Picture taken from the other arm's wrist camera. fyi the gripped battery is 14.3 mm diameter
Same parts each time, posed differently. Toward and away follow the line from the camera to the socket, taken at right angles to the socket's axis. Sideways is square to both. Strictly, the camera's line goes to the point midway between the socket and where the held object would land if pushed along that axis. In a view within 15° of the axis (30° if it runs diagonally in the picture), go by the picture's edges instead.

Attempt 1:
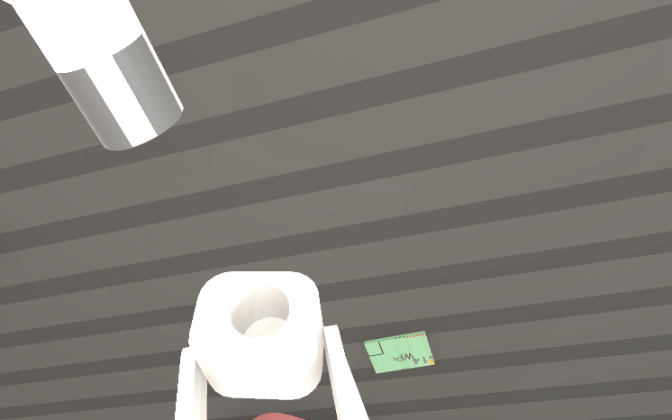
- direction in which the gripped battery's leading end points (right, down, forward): [0.32, 0.74, 0.59]

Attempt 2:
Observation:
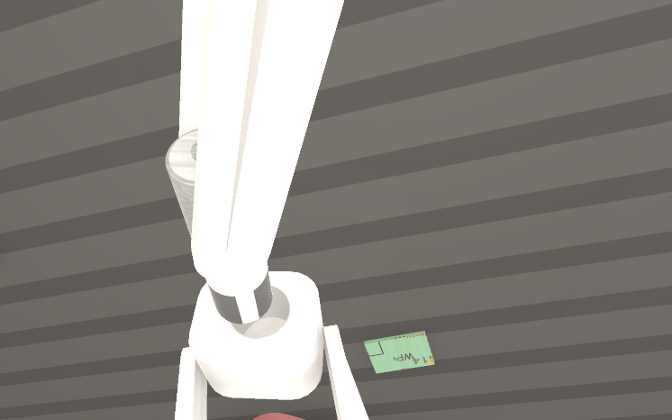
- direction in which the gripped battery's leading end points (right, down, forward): [0.05, 0.60, 0.79]

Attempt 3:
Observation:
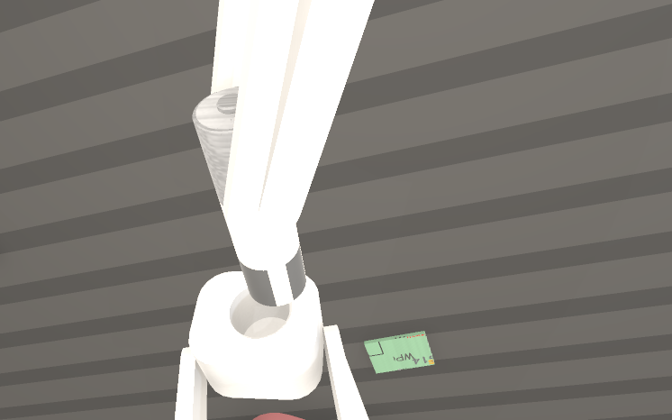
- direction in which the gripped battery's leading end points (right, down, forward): [0.14, 0.69, 0.71]

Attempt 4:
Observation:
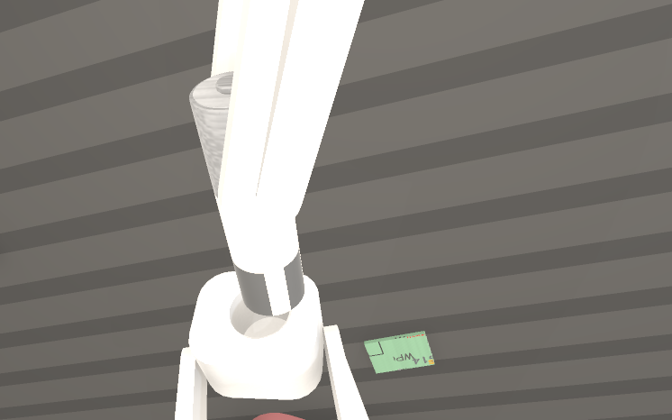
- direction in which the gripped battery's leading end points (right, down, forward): [0.11, 0.75, 0.65]

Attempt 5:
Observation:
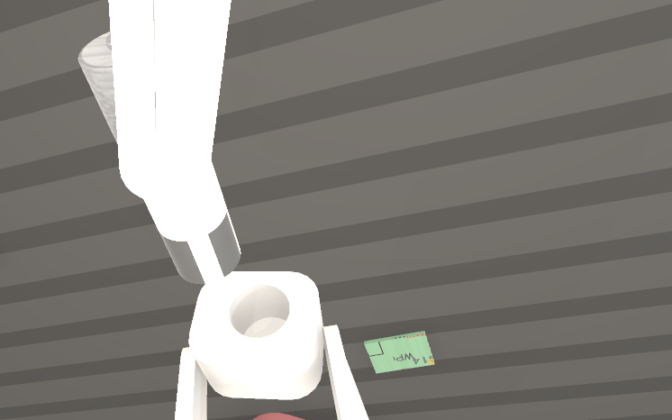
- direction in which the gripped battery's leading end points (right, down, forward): [0.15, 0.70, 0.70]
